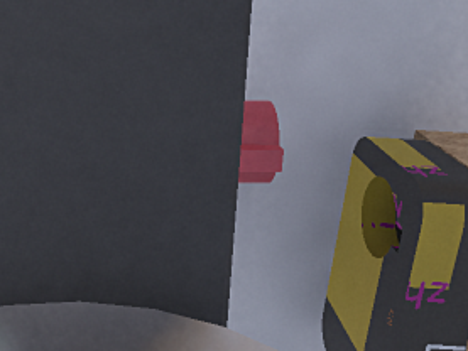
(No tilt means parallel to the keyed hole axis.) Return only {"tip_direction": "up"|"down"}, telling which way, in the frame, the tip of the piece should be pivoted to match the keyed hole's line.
{"tip_direction": "down"}

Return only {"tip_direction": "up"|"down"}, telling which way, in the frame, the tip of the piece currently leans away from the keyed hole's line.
{"tip_direction": "up"}

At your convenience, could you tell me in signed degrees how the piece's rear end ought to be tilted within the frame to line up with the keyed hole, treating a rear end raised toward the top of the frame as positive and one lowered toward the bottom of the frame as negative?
+3°

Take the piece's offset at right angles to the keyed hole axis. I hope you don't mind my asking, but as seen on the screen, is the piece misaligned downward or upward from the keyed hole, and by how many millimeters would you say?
Upward, 17.1 mm

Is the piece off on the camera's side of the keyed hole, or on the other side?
the camera's side

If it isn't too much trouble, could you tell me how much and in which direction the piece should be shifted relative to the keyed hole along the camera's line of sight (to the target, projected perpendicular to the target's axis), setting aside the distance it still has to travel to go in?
8.8 mm away from the camera
